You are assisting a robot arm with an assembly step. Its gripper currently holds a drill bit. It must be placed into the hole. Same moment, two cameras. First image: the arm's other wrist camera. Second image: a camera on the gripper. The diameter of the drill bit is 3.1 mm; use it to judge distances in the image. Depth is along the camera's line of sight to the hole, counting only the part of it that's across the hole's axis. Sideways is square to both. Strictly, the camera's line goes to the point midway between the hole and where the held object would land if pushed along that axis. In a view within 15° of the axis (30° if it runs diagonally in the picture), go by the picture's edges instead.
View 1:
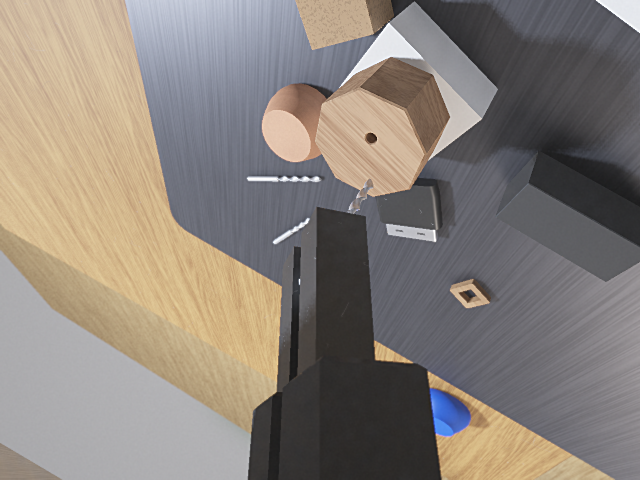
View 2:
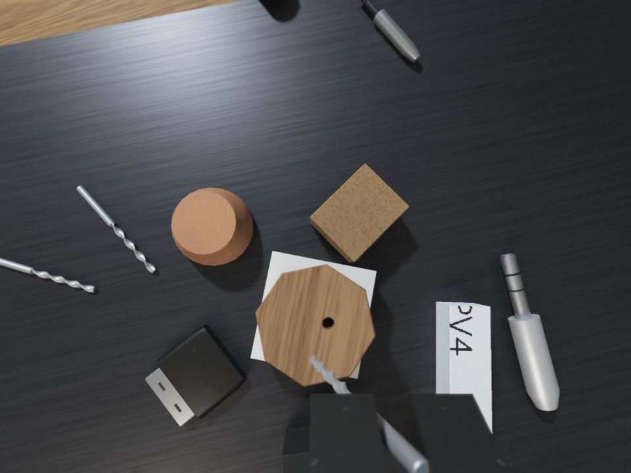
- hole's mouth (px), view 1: (371, 138)
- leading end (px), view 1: (370, 183)
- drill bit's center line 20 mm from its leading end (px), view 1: (352, 210)
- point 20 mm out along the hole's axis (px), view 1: (343, 171)
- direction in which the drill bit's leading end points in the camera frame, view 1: [0.35, -0.50, 0.79]
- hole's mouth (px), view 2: (328, 323)
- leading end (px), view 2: (313, 359)
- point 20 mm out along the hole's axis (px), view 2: (332, 335)
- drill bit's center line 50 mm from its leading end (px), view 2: (403, 451)
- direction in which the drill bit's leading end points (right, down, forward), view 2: [-0.29, 0.05, 0.96]
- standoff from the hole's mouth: 11.4 mm
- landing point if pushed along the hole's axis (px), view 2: (312, 349)
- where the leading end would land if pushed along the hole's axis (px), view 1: (384, 164)
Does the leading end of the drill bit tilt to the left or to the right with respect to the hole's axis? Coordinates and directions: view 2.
left
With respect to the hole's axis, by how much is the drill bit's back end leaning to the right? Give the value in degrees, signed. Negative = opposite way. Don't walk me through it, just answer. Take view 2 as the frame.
15.7
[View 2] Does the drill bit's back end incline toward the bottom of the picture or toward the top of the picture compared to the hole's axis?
down
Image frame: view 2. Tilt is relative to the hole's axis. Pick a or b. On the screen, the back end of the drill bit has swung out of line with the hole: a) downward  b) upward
a
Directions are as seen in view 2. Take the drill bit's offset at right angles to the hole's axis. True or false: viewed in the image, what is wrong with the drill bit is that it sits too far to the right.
False
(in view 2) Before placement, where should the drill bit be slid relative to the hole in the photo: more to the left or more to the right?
It should be slid more to the right.
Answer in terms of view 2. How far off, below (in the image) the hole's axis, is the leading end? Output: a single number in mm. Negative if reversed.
8.4
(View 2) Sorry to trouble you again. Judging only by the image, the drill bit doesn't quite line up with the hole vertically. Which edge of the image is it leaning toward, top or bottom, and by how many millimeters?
Bottom, 8.4 mm
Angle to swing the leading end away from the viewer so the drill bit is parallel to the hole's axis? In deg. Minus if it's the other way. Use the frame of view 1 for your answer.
-15.8
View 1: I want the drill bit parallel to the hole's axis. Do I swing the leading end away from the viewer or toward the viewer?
toward
